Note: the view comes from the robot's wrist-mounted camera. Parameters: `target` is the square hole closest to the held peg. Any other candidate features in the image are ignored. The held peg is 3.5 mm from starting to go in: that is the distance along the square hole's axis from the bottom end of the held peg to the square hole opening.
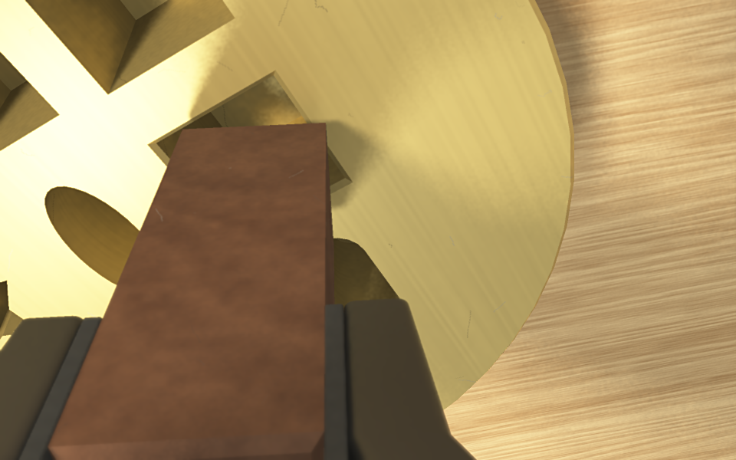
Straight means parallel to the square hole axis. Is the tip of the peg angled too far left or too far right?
Too far right
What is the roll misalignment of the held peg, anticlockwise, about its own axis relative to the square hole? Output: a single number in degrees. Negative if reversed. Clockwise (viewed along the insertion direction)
-27
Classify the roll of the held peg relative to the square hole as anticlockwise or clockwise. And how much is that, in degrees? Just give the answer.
Clockwise, 27 deg
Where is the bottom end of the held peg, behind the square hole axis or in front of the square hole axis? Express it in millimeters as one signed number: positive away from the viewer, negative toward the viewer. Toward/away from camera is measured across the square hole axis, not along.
2.3
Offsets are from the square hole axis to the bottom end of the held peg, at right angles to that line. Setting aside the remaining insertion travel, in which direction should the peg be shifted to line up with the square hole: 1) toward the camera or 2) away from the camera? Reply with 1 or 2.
1
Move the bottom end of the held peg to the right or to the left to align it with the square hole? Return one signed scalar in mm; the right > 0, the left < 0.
-1.6
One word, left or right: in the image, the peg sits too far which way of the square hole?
right
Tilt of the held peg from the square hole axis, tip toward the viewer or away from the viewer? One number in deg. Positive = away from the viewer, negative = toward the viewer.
5
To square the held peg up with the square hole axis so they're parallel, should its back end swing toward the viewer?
No
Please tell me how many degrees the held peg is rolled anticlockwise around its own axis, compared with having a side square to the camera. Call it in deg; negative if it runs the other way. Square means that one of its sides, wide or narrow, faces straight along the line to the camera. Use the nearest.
14
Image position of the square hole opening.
[253, 164]
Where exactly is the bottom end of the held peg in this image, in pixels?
[262, 185]
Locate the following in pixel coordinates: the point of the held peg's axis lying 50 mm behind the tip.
[230, 384]
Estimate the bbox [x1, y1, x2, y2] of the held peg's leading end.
[192, 126, 326, 240]
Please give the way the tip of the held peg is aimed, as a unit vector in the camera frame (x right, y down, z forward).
[-0.05, -0.52, 0.85]
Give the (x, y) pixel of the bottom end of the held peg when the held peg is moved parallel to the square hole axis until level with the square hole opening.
[262, 175]
